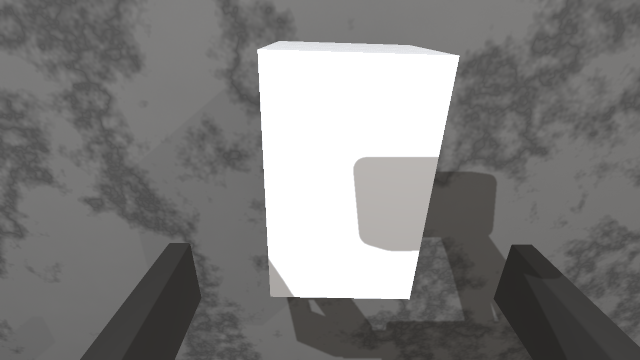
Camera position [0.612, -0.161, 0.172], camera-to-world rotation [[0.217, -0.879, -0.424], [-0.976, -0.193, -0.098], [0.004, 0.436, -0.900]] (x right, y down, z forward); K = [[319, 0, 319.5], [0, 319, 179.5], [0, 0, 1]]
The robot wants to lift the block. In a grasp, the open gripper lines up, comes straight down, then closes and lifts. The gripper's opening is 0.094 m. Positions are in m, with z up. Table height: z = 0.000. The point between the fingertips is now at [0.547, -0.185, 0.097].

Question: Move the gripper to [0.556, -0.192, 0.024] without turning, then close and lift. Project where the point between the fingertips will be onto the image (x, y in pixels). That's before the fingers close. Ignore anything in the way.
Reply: [354, 161]

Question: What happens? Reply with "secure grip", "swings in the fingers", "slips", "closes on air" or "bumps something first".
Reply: secure grip

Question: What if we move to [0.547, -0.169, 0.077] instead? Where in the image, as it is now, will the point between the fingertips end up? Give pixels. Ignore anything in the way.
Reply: [301, 226]

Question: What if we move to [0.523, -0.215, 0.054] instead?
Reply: [388, 258]

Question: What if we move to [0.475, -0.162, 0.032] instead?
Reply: [268, 282]

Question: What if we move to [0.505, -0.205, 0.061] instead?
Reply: [361, 295]

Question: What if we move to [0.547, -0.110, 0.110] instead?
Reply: [59, 259]

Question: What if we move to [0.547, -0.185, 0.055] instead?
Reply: [341, 204]
